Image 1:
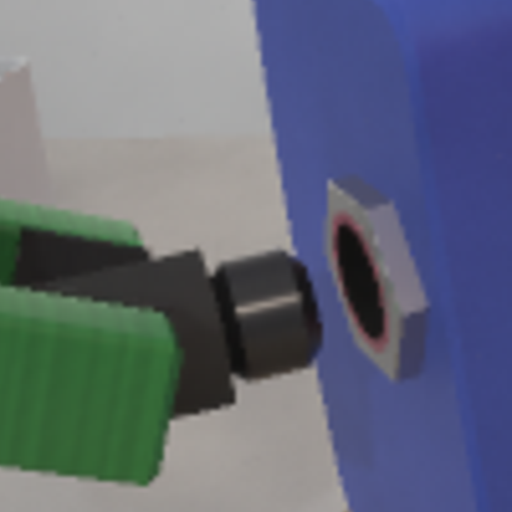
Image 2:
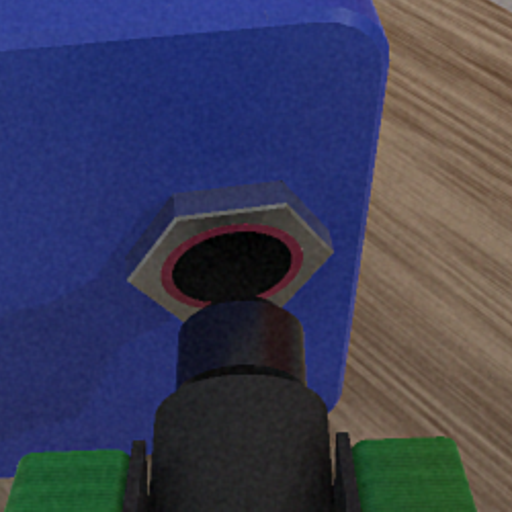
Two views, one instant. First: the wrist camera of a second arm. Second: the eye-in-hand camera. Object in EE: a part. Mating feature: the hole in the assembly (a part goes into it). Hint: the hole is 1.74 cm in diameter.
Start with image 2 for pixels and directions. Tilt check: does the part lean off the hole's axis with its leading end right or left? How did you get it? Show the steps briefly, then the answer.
Leading end at (241, 319)
20 mm back along its center line: (241, 467)
If it were straight, that would be at (263, 465)
The difference has a component of 21.6 px left
At about 8.3 px/mm, that's 21.6 / 8.3 = 2.6 mm
Its back end leans asin(2.6 / 20) = 7° that way, so its leading end points right
Answer: right
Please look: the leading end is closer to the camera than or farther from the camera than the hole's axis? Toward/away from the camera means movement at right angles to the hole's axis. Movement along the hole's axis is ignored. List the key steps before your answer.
Image 2: leading end at (241, 319), hole at (232, 268)
Image 1: leading end at (311, 304), hole at (359, 282)
Let g be the gap along the axis, d the offset away from image 2's camera, and s the offset to the right in image 2
s ≈ 0.1 mm
In image 2 it looks 7.0 mm out along the axis: 0.83 g + 0.56 d = 7.0
In image 1 it looks 1.0 mm across the axis (down is positive): 0.95 d + 0.32 s = 1.0
Solving: g = 7.7 mm, d = 1.0 mm
Answer: farther
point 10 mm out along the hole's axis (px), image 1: (294, 301)
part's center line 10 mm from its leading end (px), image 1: (243, 320)
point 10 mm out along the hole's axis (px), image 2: (242, 330)
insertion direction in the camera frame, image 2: [-0.19, -0.65, 0.74]
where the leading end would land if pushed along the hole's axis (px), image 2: (233, 272)
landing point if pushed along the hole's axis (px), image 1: (361, 289)
